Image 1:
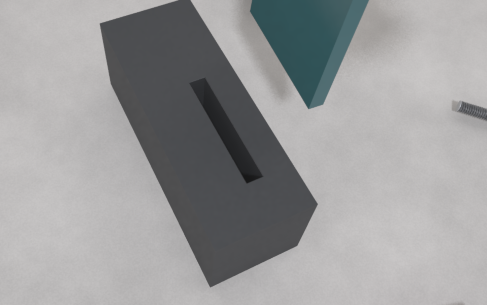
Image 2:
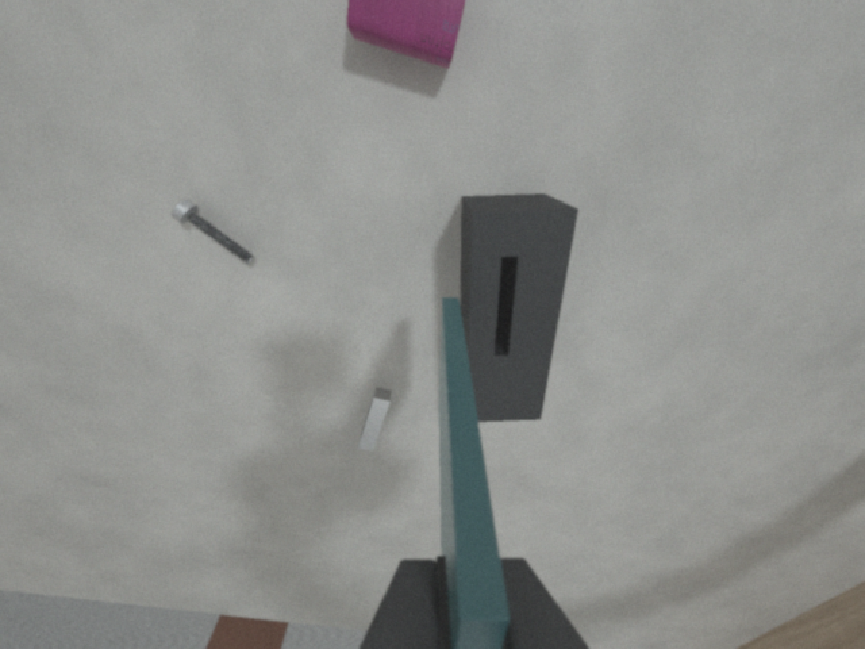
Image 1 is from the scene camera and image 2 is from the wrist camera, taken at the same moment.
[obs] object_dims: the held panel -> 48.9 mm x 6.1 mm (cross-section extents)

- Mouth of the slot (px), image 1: [224, 127]
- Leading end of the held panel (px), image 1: [284, 56]
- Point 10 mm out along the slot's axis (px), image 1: [226, 112]
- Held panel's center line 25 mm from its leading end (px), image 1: [299, 7]
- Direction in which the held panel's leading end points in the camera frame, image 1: [-0.13, 0.51, 0.85]
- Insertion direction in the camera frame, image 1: [-0.09, 0.51, 0.86]
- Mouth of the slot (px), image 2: [505, 310]
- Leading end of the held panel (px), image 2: [447, 353]
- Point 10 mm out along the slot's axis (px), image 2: [510, 321]
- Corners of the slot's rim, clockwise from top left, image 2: [501, 257], [518, 256], [508, 356], [494, 356]
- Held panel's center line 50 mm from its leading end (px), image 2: [454, 453]
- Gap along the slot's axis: 21 mm
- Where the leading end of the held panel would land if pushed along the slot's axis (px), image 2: [444, 327]
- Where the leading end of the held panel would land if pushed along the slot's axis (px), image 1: [276, 89]

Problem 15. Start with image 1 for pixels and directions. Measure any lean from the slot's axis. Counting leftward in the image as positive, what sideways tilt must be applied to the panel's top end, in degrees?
2°

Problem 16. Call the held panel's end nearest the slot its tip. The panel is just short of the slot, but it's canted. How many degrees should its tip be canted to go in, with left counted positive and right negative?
-2°

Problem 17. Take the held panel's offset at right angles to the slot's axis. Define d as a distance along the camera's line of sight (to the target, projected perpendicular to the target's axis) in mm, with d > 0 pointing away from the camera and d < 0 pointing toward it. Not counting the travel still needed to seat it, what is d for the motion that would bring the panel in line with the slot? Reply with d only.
-22

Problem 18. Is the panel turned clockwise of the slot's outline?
Yes.

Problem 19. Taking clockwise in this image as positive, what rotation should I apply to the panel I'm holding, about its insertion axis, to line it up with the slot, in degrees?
-3°
